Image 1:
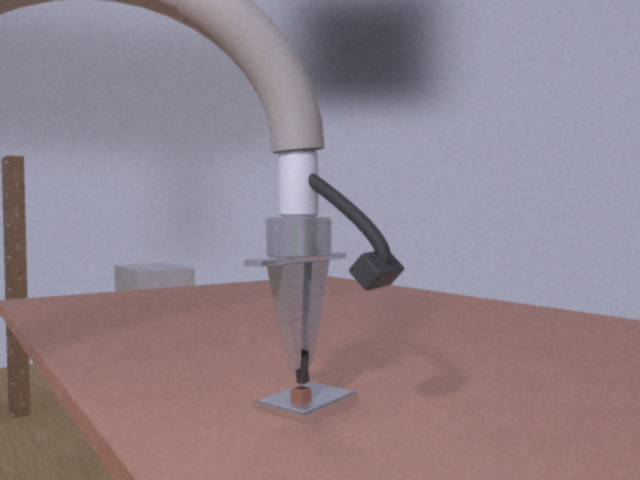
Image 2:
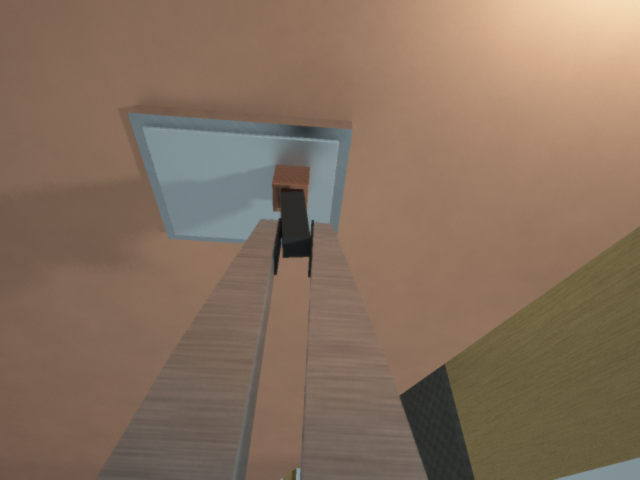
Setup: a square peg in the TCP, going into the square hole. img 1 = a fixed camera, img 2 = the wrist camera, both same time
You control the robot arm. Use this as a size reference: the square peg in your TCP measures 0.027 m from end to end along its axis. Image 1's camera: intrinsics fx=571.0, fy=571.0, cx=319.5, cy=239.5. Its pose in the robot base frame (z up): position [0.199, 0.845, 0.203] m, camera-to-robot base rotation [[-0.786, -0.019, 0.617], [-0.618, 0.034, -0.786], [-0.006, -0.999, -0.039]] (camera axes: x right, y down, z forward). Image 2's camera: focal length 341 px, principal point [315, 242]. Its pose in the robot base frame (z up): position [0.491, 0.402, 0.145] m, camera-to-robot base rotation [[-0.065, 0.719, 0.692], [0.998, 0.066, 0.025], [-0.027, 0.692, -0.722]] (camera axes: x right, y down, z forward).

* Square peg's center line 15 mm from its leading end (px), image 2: [294, 225]
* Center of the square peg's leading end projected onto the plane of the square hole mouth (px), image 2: [293, 191]

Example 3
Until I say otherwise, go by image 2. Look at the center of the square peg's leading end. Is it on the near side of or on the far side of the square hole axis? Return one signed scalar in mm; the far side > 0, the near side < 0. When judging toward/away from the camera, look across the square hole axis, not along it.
-4.3
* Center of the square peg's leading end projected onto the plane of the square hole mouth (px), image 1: [303, 388]
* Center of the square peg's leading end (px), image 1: [303, 382]
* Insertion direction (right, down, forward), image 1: [0.01, 1.00, 0.04]

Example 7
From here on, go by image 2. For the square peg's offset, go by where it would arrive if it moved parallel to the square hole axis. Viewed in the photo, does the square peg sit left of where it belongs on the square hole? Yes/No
No

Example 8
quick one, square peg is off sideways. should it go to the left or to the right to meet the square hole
to the left

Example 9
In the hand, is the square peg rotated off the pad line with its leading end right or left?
Left

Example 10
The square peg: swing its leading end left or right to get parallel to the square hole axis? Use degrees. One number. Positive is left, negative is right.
-8
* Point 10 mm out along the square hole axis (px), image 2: [288, 213]

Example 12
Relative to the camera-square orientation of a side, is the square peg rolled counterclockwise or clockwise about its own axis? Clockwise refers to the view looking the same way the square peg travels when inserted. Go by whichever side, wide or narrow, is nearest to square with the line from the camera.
Clockwise
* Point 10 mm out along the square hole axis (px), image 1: [300, 378]
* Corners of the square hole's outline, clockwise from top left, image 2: [277, 187], [303, 189], [302, 210], [277, 208]
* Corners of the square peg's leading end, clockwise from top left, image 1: [296, 383], [302, 379], [309, 381], [303, 384]
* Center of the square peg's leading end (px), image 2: [291, 201]
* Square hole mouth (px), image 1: [300, 387]
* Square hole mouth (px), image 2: [290, 199]

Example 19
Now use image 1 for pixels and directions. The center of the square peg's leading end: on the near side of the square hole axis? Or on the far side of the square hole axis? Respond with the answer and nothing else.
Near side

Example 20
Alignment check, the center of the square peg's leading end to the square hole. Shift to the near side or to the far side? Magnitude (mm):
3.7 mm to the far side
